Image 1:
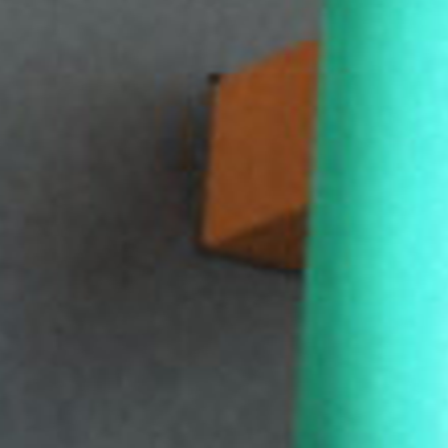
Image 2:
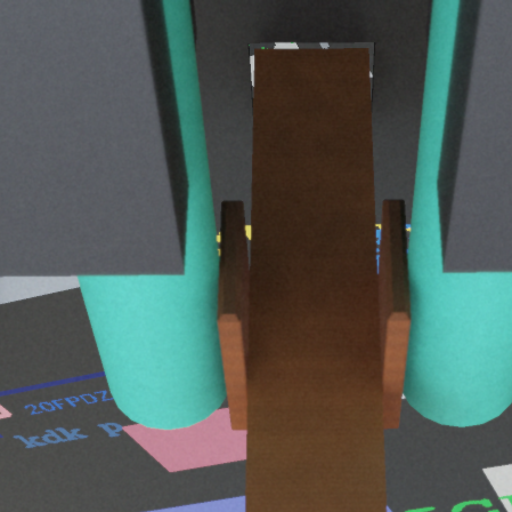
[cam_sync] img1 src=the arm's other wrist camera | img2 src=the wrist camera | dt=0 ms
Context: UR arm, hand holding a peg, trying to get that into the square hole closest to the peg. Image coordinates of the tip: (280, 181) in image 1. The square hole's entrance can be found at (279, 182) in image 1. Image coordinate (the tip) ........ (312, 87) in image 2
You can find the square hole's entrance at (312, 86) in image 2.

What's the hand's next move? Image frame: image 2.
It's lined up and straight, so guide it straight in.

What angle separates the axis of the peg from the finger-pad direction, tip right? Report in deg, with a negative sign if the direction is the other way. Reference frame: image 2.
0

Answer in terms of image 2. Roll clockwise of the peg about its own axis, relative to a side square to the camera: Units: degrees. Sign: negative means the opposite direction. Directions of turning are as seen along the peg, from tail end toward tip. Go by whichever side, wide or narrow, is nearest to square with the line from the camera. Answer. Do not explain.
0
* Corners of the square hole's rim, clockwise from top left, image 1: (209, 71), (358, 117), (348, 291), (192, 253)
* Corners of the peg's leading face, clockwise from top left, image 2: (254, 48), (368, 48), (365, 123), (259, 123)
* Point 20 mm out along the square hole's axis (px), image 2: (313, 249)
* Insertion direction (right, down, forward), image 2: [-0.01, -0.86, 0.51]
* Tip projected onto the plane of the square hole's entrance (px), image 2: (312, 86)
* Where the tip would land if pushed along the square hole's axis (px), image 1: (279, 182)
